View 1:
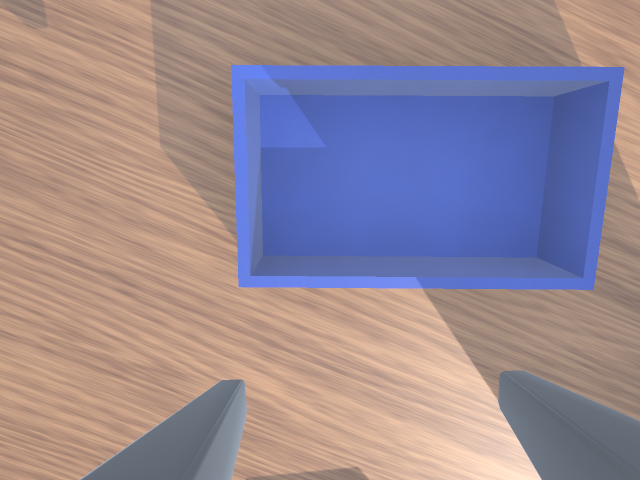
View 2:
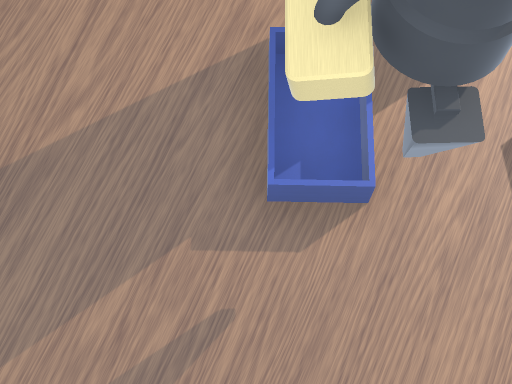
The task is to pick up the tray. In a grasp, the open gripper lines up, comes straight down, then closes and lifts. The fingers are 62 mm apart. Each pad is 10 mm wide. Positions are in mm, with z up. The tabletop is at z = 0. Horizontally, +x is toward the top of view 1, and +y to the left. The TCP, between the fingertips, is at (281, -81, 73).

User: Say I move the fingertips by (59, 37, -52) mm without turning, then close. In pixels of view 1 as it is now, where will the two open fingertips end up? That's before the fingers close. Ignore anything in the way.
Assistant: (161, 154) and (340, 147)

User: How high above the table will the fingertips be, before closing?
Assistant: 21 mm

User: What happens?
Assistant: It's held firmly, and lifts cleanly.

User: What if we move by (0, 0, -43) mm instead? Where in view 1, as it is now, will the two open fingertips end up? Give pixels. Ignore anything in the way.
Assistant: (268, 326) and (445, 320)

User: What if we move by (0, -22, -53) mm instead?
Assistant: (329, 315) and (496, 310)
